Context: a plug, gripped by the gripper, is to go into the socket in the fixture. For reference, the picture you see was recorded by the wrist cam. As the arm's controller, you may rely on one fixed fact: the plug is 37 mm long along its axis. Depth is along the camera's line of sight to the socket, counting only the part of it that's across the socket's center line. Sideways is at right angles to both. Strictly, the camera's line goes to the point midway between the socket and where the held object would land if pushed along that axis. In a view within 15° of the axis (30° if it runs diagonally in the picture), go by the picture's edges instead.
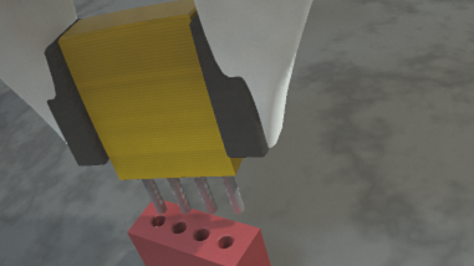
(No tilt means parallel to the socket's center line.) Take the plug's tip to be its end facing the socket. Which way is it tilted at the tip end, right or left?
right
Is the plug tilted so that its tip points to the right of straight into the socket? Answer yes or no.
yes
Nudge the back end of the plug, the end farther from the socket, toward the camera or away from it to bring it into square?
Toward the camera
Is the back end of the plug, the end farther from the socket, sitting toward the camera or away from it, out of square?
Away from it
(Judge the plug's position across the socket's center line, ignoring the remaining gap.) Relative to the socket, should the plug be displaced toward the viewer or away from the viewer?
Toward the viewer
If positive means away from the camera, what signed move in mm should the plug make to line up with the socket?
-1.3 mm
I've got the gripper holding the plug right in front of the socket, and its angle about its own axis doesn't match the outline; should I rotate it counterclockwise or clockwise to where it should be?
Rotate it 16° clockwise.
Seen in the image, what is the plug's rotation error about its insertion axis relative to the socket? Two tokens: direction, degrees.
anticlockwise 16
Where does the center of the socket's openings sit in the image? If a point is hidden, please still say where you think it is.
x=190, y=230
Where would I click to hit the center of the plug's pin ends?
x=199, y=209
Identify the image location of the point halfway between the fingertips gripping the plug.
x=173, y=143
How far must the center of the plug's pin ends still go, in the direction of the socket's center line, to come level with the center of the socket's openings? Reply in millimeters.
2.4 mm
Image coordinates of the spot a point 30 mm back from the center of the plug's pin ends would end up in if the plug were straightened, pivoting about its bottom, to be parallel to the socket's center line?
x=149, y=61
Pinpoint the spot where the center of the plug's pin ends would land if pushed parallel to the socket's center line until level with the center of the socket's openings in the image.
x=202, y=219
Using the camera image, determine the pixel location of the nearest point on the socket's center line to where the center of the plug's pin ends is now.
x=186, y=221
